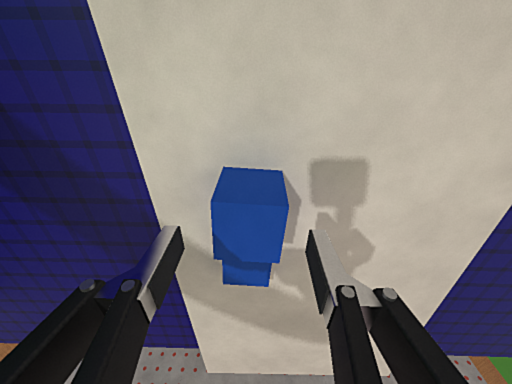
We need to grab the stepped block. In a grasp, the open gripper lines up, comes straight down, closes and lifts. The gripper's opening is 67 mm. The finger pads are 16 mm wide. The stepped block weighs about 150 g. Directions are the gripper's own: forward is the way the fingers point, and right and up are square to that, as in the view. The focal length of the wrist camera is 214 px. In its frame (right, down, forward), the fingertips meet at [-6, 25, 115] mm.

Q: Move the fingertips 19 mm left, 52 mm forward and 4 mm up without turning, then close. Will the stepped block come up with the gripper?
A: No

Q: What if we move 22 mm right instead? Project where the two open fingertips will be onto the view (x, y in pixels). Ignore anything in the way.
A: [223, 238] and [347, 242]

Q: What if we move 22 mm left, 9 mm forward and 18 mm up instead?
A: [142, 199] and [267, 202]

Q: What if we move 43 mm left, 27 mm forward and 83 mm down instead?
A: [158, 286] and [237, 289]

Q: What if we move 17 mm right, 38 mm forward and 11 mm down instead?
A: [224, 212] and [318, 214]

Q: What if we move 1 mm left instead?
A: [181, 237] and [305, 240]

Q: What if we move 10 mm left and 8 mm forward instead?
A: [170, 227] and [287, 231]

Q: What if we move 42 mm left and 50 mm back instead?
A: [13, 336] and [209, 342]

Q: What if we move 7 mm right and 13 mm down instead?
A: [198, 254] and [316, 258]
